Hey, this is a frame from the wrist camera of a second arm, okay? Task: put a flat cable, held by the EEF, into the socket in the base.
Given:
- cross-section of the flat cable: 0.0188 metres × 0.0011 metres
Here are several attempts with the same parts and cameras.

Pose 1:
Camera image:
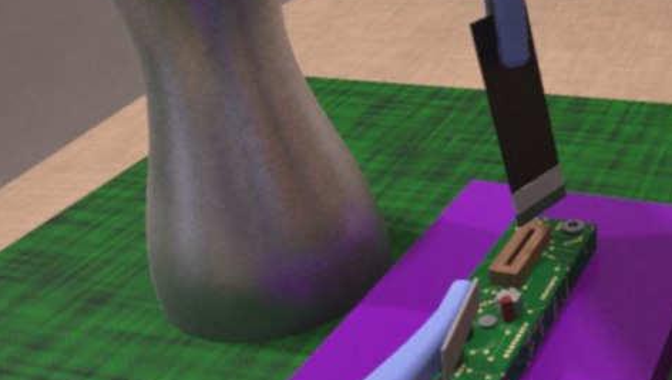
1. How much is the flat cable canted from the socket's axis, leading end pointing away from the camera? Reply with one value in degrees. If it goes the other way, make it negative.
-2.7

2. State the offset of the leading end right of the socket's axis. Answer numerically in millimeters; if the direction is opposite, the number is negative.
7.1

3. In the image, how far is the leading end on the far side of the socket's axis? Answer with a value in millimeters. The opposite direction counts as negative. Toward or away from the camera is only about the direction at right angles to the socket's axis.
2.6
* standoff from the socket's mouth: 9.0 mm

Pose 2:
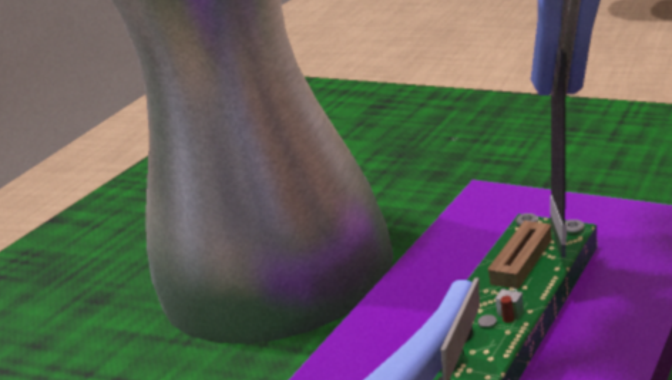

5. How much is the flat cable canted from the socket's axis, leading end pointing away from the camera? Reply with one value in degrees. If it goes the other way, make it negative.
-3.6

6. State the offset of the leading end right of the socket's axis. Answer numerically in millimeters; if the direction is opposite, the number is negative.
10.5
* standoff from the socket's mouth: 0.7 mm

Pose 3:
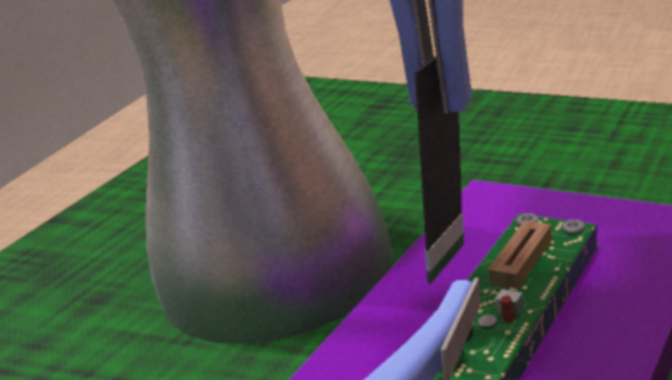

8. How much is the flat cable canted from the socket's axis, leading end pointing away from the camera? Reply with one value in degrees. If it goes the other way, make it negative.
2.9

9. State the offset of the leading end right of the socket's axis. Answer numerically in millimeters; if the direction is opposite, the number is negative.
-20.1

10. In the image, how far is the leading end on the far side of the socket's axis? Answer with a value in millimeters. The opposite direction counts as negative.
-15.1
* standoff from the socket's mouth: 7.3 mm

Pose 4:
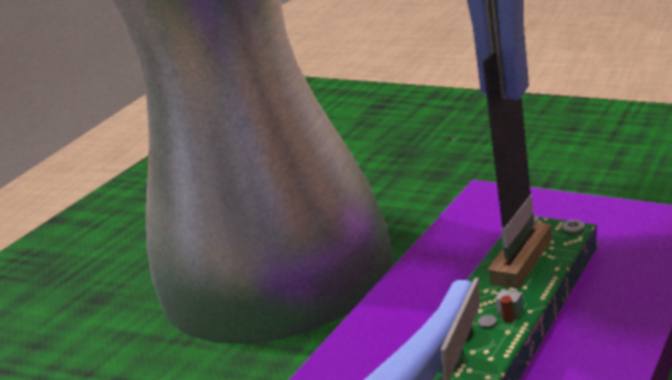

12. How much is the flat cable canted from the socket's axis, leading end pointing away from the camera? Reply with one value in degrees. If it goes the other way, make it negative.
0.0

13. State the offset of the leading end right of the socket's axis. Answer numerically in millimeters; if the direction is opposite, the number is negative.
0.0

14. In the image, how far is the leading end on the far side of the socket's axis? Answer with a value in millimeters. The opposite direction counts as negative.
0.0
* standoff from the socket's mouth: 1.3 mm

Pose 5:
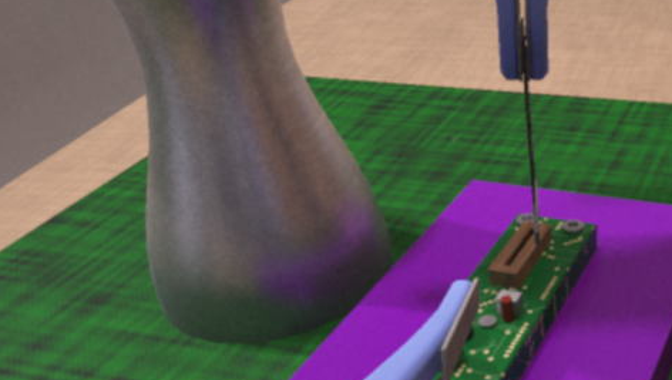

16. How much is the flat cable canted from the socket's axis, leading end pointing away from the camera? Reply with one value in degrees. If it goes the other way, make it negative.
-1.9

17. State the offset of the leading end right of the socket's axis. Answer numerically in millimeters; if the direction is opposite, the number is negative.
5.0

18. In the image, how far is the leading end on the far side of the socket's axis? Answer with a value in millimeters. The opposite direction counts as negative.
1.9
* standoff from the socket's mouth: 4.3 mm

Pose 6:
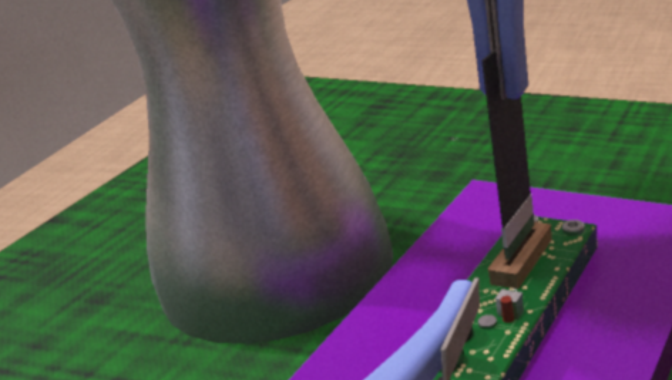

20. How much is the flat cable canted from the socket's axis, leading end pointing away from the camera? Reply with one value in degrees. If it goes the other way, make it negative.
-0.1

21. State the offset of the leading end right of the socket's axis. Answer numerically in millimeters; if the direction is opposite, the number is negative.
0.0

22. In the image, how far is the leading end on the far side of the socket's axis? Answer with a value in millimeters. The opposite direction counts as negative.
0.0
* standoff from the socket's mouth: 1.4 mm

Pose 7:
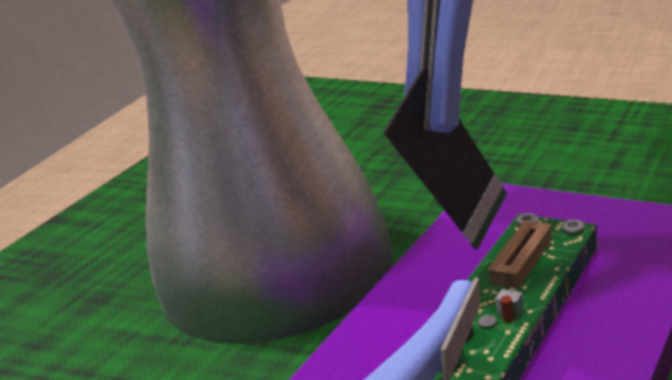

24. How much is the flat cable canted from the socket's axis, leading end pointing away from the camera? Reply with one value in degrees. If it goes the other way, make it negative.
27.0

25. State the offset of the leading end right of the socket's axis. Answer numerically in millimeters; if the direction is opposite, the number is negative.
-7.3

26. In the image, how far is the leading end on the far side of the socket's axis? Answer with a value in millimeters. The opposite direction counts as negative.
3.9
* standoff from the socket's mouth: 6.8 mm

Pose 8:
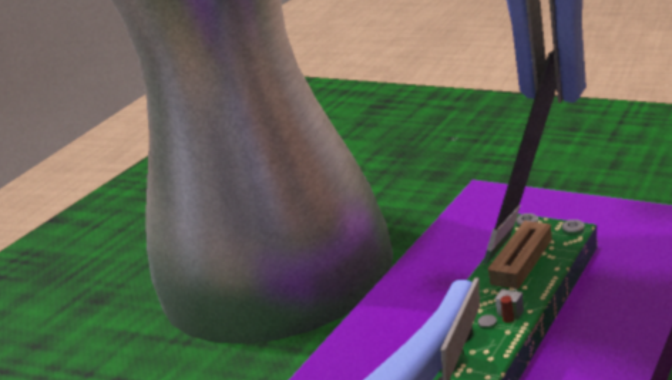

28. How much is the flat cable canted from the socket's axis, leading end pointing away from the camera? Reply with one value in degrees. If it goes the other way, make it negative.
-2.6

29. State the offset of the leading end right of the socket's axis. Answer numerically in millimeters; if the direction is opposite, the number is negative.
-6.4

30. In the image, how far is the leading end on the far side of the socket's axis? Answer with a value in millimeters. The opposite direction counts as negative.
-12.6
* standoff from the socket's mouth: 7.7 mm
